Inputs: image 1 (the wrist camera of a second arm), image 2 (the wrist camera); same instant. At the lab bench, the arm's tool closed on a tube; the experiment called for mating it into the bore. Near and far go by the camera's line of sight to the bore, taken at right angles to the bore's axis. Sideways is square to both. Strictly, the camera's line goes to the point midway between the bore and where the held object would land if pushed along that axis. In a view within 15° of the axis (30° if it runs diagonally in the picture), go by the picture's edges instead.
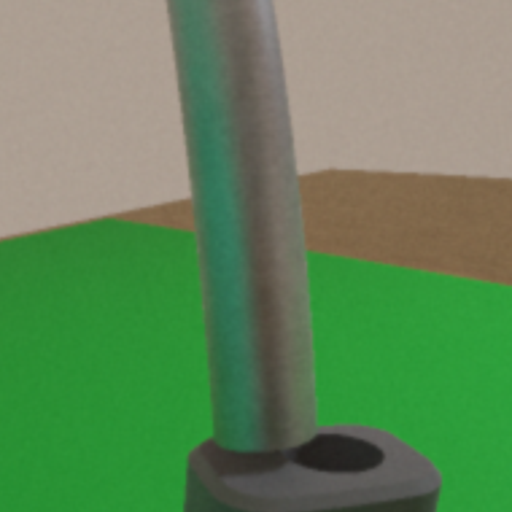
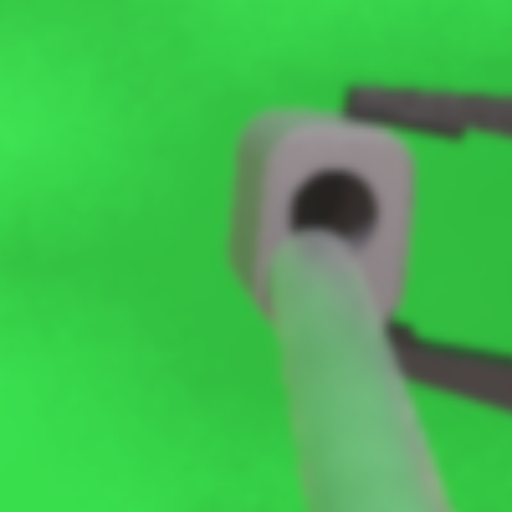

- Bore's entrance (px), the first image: (333, 452)
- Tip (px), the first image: (265, 434)
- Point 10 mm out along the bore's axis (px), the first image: (341, 380)
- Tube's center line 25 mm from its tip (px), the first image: (250, 243)
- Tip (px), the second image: (312, 274)
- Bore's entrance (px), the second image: (333, 214)
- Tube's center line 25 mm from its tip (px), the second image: (328, 330)
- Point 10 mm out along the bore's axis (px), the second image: (348, 224)
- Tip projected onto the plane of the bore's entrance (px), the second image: (310, 271)
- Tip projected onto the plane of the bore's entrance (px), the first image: (263, 450)
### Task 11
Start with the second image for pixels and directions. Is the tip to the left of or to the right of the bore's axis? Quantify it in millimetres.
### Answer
3 mm left
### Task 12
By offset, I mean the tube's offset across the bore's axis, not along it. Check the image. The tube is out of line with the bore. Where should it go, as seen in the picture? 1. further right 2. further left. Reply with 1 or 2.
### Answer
1
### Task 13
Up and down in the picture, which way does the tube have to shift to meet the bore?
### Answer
Up
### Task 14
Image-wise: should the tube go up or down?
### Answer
Up
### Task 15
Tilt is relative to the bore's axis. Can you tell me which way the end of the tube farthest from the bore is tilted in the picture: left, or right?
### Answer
Left
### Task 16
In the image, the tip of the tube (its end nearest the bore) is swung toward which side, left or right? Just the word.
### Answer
right
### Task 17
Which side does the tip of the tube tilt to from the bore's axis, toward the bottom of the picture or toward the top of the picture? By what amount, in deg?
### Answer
6° up
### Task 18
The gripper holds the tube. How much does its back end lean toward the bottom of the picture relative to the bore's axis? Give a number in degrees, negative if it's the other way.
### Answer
6
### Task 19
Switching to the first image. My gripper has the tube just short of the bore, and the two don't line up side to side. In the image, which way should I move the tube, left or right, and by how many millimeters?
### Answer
Right, 9 mm
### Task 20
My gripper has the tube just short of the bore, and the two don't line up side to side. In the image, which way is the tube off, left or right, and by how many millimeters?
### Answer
Left, 9 mm
